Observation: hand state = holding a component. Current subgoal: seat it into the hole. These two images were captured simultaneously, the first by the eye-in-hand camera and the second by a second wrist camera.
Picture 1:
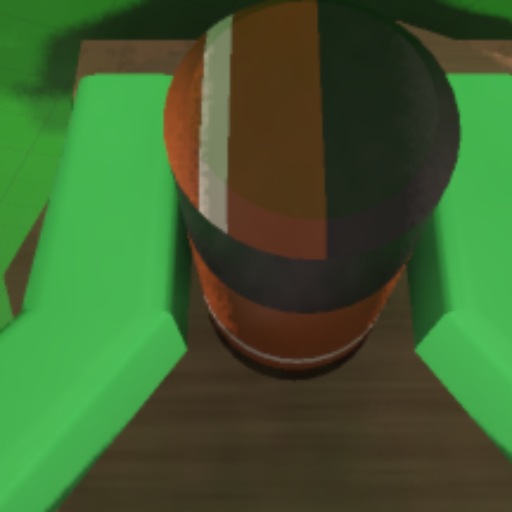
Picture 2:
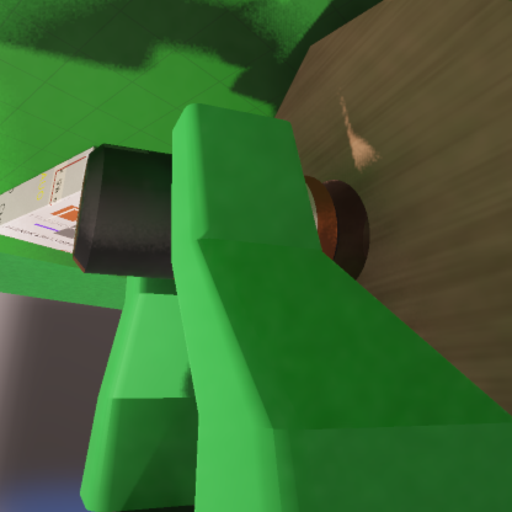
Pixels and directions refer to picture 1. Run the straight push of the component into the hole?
Yes. It's lined up and straight, so slide it straight in.
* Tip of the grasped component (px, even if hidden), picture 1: (293, 278)
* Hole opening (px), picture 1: (292, 288)
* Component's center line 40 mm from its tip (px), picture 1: (310, 126)
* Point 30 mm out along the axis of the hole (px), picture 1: (302, 199)
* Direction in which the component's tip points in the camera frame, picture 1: [0.00, 0.52, 0.85]
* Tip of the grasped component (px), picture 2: (309, 231)
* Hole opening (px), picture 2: (329, 233)
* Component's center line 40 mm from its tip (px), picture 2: (104, 207)
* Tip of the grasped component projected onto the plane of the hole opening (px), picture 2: (329, 233)
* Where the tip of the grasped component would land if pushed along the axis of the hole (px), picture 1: (292, 288)
